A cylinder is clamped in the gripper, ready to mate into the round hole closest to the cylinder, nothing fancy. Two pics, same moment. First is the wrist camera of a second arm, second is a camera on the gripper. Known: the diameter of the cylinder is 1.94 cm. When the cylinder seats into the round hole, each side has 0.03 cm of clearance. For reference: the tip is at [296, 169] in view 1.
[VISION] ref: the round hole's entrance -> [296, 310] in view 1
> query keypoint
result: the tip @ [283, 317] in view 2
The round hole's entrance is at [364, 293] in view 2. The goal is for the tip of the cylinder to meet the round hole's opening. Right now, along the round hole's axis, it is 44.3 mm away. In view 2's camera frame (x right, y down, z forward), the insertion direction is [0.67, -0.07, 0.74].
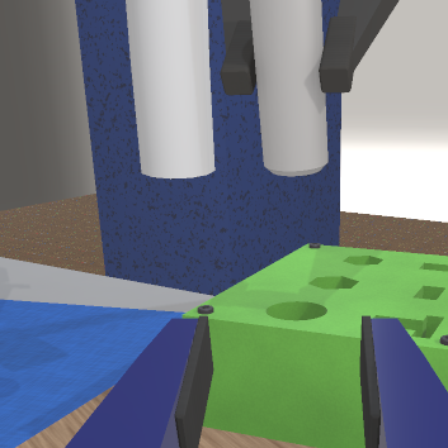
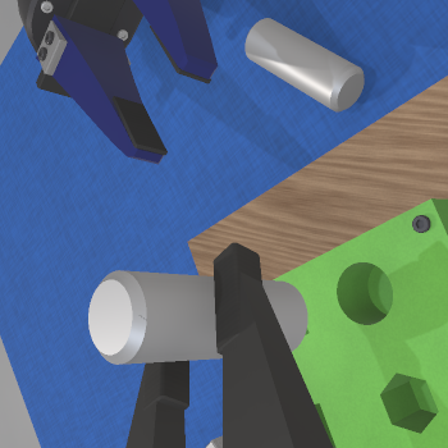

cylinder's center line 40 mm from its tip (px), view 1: [287, 24]
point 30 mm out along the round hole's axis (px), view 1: [295, 217]
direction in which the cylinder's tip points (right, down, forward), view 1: [0.05, 0.87, 0.50]
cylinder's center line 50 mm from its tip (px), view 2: [130, 317]
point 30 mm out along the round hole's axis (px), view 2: [310, 304]
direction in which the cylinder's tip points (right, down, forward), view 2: [0.71, 0.07, 0.70]
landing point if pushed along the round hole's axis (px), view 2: [367, 299]
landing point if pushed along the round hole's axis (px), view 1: [297, 308]

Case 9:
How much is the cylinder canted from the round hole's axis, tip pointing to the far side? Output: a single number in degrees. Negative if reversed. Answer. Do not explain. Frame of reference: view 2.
-1

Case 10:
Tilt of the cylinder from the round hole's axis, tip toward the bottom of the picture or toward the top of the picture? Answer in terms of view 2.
down

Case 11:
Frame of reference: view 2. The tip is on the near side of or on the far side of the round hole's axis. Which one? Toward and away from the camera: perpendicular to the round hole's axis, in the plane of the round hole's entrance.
near side

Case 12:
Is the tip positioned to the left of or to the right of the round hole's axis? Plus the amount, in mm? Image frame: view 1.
right, 0.4 mm
